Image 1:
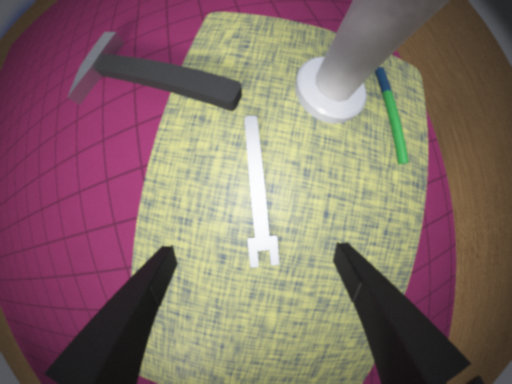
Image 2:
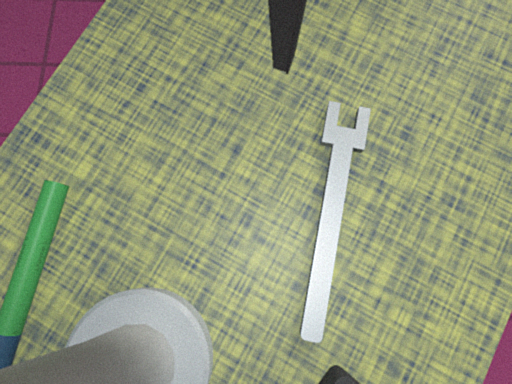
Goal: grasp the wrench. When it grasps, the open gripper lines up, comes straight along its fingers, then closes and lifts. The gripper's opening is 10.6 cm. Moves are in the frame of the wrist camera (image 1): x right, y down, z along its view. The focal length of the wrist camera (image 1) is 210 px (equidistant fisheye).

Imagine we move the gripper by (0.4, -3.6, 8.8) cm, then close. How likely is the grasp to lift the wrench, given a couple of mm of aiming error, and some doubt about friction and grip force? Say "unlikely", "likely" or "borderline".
likely
